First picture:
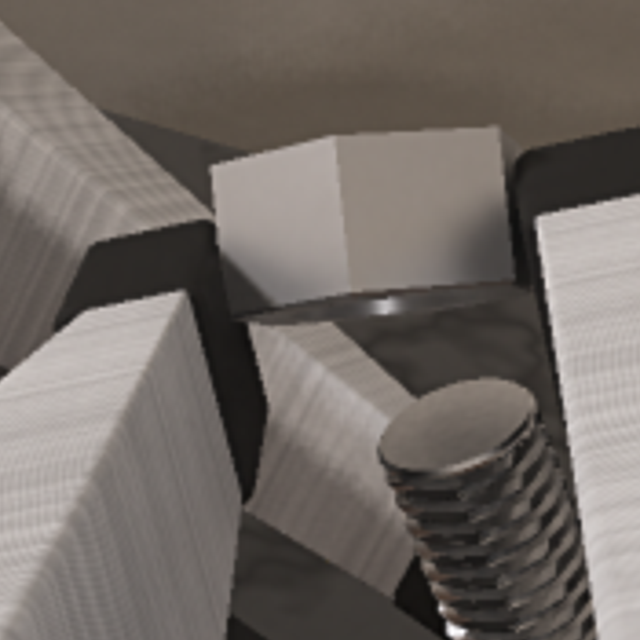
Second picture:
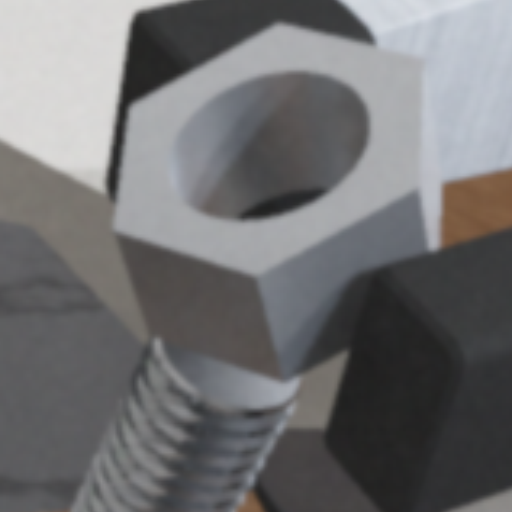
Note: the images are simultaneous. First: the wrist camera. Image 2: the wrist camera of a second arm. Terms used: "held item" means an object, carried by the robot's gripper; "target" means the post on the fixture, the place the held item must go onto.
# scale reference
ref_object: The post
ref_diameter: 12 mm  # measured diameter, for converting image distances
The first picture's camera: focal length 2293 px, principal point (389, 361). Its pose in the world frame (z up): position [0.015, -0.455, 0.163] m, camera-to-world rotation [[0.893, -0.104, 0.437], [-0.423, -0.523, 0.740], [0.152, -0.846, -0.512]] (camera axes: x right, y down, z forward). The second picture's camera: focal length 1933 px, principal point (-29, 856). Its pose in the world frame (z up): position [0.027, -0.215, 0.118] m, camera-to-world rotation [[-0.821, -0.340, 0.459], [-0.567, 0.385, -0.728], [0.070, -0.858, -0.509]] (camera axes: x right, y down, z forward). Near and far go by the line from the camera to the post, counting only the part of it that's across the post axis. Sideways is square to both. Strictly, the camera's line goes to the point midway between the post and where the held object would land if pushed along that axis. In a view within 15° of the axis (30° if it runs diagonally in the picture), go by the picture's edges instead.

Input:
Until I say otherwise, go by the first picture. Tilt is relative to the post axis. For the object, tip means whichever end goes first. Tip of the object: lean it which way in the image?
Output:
Right
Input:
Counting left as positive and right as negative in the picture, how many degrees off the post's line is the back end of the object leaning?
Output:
-14.9°
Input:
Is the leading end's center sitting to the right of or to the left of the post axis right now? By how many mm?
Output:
Left, 1 mm
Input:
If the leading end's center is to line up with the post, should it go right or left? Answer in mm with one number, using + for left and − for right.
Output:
-1
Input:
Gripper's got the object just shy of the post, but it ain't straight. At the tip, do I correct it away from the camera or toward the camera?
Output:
Away
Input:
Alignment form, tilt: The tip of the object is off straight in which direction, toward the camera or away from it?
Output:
The tip is off straight by 30.5° toward the camera.
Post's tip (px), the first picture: (454, 423)
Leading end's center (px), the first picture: (385, 306)
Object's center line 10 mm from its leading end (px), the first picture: (370, 159)
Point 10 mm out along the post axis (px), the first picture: (407, 301)
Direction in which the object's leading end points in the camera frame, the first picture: [0.11, 0.99, -0.05]
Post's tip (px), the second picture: (230, 353)
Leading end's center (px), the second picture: (295, 259)
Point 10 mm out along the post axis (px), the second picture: (285, 245)
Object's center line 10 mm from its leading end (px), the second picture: (268, 147)
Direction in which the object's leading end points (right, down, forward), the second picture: [0.31, 0.46, 0.83]
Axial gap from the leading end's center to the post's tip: 10 mm
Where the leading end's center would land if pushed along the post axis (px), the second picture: (239, 368)
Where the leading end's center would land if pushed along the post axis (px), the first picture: (433, 428)
